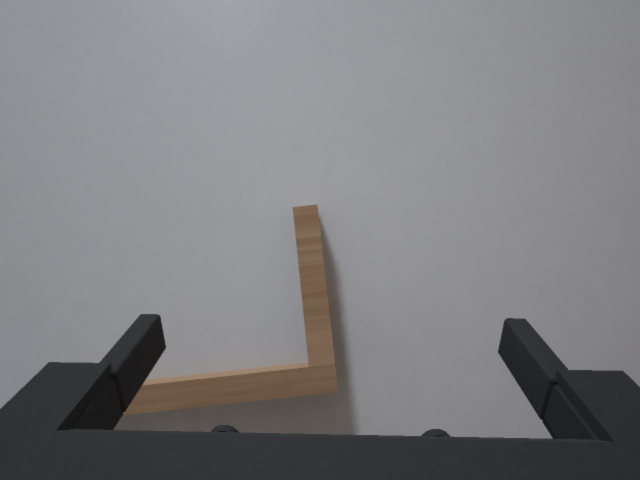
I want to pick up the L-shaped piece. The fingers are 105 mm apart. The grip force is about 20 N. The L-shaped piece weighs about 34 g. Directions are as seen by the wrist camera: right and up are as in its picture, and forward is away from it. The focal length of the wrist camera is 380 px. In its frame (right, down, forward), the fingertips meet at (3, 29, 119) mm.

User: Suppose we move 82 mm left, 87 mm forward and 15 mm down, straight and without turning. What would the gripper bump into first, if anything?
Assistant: Nothing
